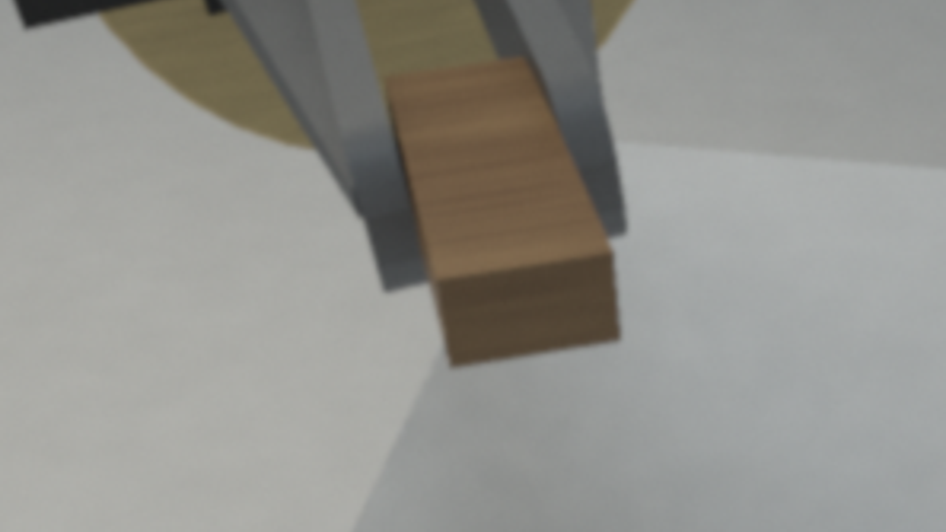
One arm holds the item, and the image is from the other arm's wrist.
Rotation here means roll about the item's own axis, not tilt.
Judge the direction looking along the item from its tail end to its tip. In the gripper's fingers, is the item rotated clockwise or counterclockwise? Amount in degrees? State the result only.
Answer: 5° counterclockwise
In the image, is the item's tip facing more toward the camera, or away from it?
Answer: toward
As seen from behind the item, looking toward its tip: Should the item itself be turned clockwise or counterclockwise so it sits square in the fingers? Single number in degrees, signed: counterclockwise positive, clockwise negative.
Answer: -5
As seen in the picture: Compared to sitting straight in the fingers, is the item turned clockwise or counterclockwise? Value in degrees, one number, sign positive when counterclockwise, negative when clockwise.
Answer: -5
